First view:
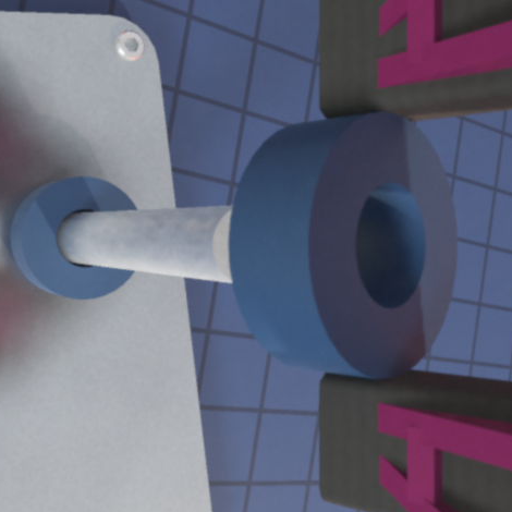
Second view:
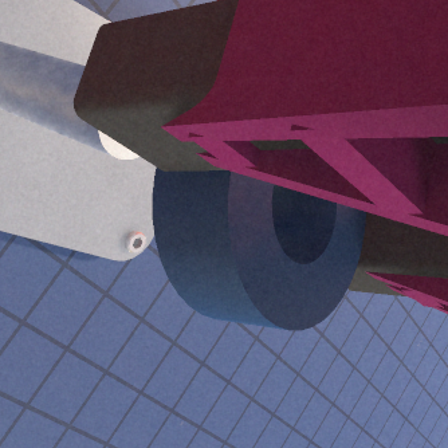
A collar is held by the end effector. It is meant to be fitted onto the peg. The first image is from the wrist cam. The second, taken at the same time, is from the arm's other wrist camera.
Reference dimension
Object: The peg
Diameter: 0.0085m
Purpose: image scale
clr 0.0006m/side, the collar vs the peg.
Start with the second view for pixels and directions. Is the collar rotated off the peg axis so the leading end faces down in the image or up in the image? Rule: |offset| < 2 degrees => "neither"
down

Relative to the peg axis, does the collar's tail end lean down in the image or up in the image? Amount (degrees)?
17 degrees up

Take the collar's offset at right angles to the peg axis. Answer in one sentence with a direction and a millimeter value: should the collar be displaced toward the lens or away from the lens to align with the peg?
It should be displaced 1.0 mm away from the lens.

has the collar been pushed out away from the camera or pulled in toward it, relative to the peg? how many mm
pulled in toward the camera, 1.0 mm
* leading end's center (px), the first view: (313, 245)
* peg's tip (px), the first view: (248, 244)
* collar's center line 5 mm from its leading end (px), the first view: (362, 245)
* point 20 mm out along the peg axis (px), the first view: (363, 249)
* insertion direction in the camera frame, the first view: [-0.57, -0.02, 0.82]
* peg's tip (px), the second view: (132, 121)
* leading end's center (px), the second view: (231, 203)
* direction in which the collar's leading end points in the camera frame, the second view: [-0.78, 0.00, 0.63]
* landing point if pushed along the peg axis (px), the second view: (111, 153)
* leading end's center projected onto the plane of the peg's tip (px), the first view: (214, 241)
